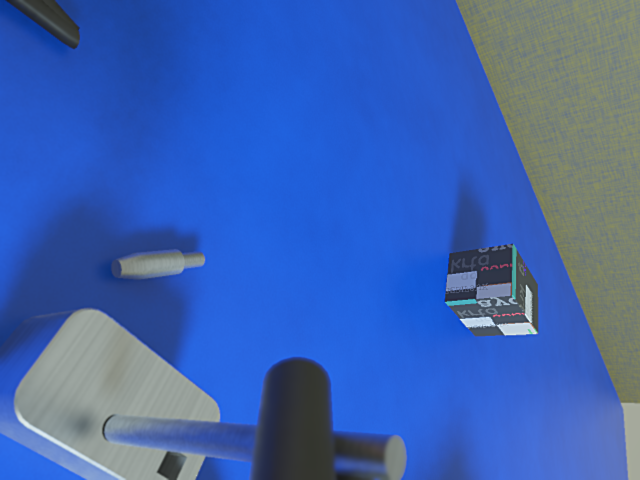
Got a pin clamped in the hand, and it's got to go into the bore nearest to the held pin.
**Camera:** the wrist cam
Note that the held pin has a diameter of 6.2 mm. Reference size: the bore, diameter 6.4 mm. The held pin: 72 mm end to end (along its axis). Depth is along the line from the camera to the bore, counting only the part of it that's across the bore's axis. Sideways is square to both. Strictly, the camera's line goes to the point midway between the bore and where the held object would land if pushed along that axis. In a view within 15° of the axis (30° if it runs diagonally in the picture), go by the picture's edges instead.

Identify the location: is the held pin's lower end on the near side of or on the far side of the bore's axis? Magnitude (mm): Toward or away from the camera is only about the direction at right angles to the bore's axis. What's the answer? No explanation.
4 mm to the near side
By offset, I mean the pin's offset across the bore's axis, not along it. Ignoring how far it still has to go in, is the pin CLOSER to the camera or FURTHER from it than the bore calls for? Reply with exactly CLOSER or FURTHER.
CLOSER
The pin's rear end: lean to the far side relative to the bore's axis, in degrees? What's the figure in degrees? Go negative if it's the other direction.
0
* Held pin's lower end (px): [117, 428]
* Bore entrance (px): [114, 427]
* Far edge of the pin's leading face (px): [129, 430]
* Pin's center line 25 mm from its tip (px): [187, 436]
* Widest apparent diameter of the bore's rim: 29 px
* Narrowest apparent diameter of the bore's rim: 23 px
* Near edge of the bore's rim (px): [102, 426]
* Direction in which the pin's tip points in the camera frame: [-0.80, 0.16, 0.58]
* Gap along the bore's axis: 7 mm
